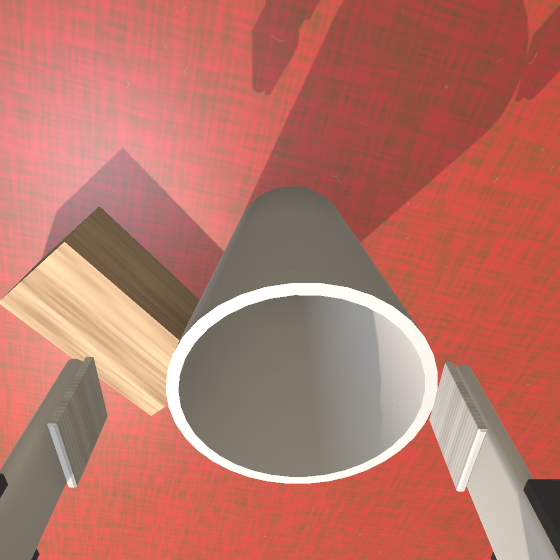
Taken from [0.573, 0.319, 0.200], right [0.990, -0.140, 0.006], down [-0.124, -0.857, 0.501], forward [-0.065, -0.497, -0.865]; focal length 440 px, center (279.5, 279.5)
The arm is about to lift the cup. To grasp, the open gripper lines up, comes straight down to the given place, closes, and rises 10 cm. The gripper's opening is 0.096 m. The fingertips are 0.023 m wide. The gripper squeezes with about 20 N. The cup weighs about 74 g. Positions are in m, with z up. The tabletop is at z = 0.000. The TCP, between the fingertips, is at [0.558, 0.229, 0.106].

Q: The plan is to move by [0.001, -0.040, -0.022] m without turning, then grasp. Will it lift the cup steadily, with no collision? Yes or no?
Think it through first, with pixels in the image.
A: Open fingertips: [161, 421] and [417, 425]
Their height above the table: 0.084 m
Way in: clear.
The fingers overlap it by 0.025 m from their tips.
They meet a corner or a slope.
That's too steep for friction to hold.
Answer: No
